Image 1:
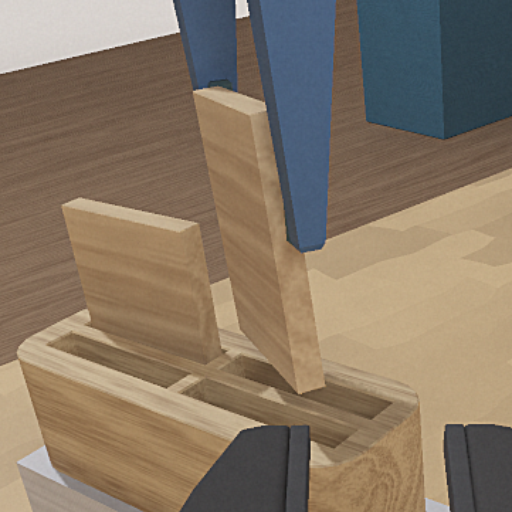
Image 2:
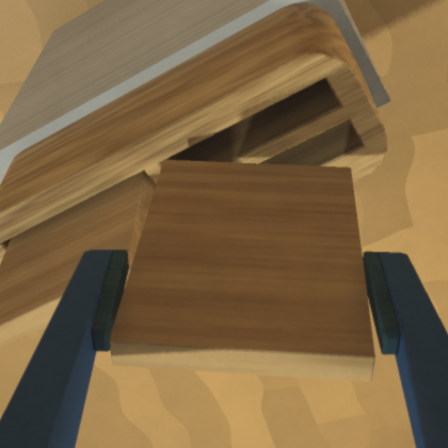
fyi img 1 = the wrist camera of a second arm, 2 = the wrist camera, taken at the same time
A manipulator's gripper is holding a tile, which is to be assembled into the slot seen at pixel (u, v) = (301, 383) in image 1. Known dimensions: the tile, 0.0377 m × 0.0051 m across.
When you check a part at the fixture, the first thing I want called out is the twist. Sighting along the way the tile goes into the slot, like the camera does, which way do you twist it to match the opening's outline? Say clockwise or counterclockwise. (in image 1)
counterclockwise
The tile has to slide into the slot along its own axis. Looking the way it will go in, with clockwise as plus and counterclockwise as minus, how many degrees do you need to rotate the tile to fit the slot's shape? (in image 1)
-30°
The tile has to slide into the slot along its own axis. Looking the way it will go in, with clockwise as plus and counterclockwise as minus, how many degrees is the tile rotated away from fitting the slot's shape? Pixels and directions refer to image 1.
+30°
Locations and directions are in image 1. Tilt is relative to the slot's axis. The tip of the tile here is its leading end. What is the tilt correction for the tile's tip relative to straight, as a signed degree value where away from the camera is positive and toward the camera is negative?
+5°
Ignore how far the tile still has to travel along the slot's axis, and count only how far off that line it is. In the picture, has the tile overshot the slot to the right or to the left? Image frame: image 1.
It has overshot to the left.
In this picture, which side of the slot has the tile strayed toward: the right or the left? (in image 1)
It has strayed toward the left.
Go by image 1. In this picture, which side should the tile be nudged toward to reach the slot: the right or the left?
It should be nudged toward the right.
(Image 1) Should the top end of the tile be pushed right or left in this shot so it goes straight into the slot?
Right.
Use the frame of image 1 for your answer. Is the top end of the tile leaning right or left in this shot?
Left.
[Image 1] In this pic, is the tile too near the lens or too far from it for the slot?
Too near
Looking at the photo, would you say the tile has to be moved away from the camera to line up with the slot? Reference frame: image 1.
Yes
